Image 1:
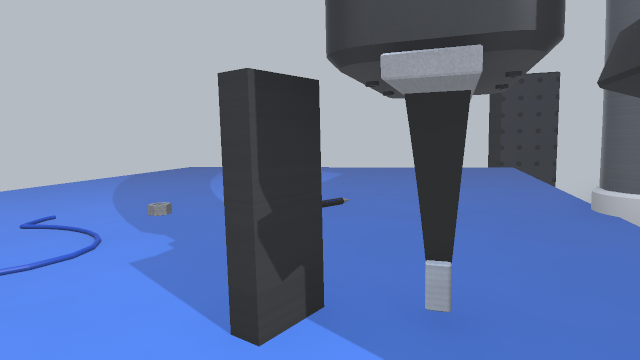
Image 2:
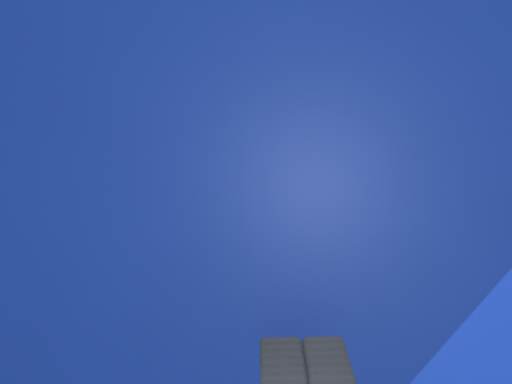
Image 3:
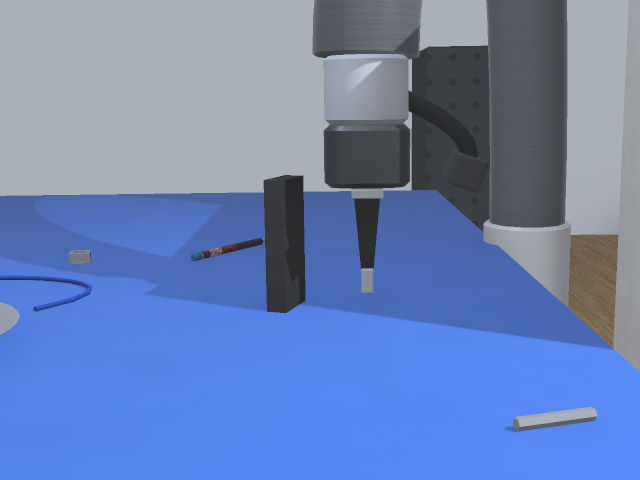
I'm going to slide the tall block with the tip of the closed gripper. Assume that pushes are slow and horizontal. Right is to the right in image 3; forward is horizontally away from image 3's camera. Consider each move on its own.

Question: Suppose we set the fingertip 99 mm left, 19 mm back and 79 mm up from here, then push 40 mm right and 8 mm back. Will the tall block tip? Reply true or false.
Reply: true

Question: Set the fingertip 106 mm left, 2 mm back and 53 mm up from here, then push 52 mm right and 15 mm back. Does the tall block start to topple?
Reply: Yes.

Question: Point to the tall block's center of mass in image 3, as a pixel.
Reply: (285, 242)

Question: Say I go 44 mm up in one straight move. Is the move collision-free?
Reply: Yes.
